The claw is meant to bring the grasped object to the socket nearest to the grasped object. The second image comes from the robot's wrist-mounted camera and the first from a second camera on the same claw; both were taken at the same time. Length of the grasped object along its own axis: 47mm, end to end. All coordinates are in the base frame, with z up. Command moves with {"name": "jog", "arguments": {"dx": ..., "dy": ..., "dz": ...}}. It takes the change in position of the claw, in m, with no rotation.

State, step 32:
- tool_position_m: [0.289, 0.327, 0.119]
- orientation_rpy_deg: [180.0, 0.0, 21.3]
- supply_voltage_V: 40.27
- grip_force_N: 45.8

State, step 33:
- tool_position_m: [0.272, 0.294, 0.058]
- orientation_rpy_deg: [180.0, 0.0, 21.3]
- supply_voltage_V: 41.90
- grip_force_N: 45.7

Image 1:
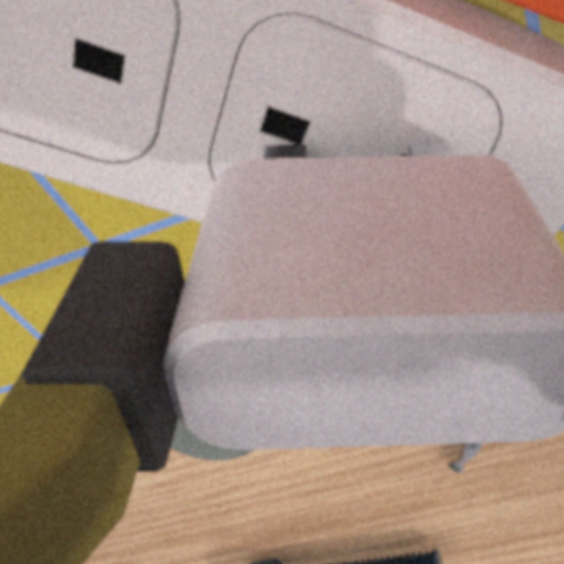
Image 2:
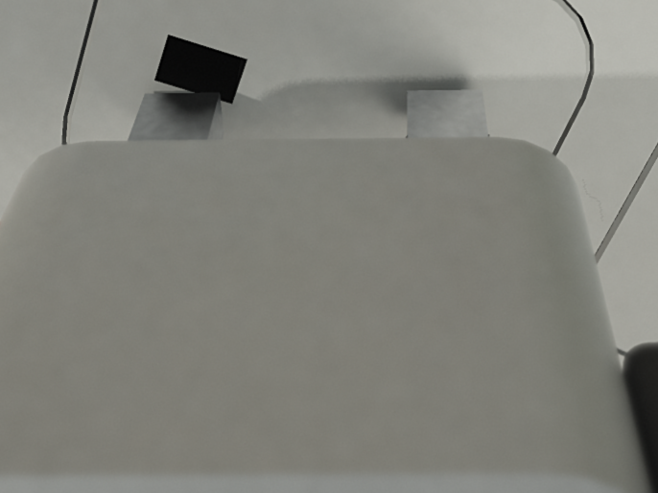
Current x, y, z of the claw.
[0.272, 0.294, 0.058]
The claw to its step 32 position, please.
{"name": "jog", "arguments": {"dx": 0.017, "dy": 0.033, "dz": 0.061}}
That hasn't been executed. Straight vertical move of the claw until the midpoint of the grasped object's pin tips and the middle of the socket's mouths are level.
{"name": "jog", "arguments": {"dx": 0.000, "dy": 0.000, "dz": -0.001}}
